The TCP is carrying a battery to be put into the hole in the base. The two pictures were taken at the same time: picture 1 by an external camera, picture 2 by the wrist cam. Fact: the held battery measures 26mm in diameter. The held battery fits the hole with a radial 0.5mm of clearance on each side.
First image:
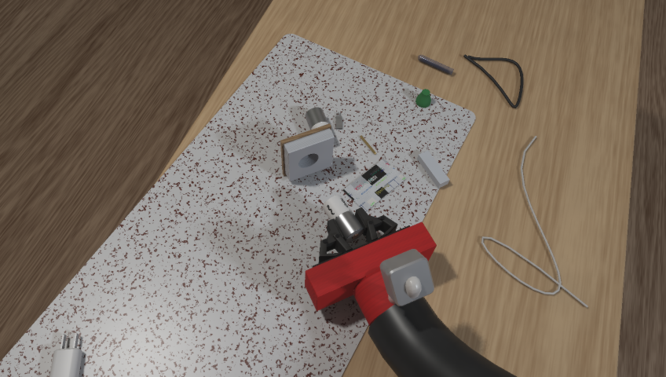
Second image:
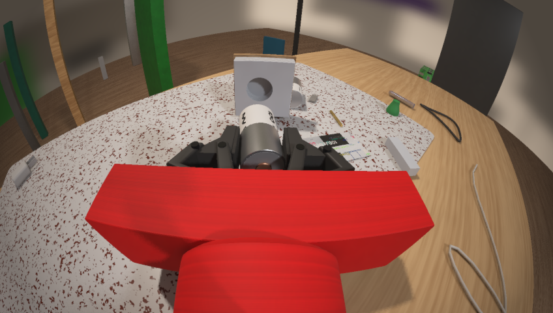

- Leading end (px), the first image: (331, 202)
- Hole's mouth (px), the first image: (308, 160)
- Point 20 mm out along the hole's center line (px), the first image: (315, 173)
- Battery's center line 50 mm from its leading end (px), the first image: (355, 235)
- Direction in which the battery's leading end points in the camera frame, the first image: [-0.52, -0.75, 0.41]
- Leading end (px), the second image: (256, 119)
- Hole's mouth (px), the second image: (259, 89)
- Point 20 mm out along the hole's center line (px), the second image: (258, 98)
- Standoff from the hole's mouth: 66.4 mm
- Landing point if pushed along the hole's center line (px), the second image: (259, 85)
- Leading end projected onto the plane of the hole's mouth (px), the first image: (308, 158)
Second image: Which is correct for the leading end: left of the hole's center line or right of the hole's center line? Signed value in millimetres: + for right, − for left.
-0.4
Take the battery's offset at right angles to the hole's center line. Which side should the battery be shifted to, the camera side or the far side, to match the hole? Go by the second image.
The far side, 5.2 mm.
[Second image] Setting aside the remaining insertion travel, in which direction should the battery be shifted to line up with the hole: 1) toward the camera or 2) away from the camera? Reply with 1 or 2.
2
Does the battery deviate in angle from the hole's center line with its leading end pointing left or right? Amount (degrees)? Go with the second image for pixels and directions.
Left, 6 degrees
